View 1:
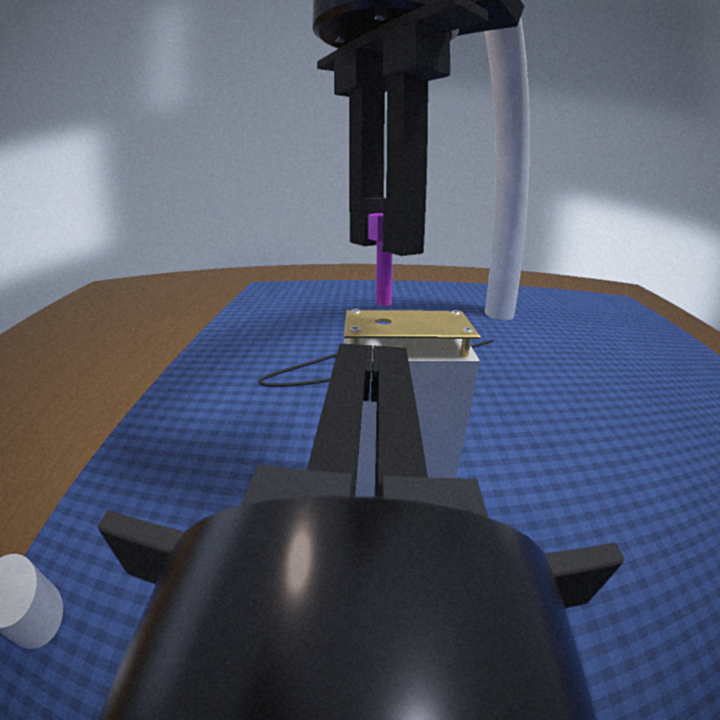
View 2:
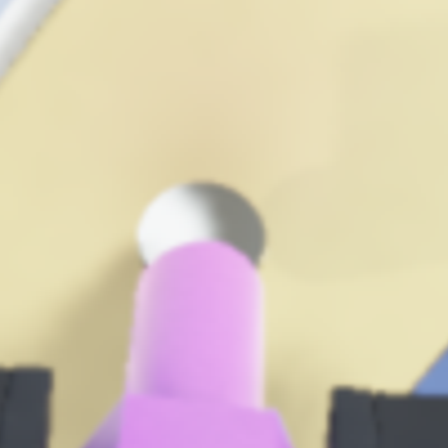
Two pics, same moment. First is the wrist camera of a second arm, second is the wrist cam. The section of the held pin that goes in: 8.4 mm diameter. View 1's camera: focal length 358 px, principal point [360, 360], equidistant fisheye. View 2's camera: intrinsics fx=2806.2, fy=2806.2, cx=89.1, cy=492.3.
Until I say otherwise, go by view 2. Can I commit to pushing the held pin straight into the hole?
Yes. It's lined up and straight, so guide it straight in.
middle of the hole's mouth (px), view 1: [383, 321]
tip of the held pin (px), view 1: [383, 303]
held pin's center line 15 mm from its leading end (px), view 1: [384, 275]
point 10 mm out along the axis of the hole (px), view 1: [384, 304]
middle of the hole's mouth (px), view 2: [202, 242]
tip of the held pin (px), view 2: [200, 299]
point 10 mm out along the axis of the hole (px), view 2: [200, 292]
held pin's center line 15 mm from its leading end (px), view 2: [194, 384]
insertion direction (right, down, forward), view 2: [0.05, -0.41, 0.91]
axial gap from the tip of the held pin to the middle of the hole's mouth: 10.6 mm
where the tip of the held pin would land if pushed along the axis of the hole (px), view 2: [202, 246]
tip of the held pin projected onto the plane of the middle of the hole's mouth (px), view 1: [383, 321]
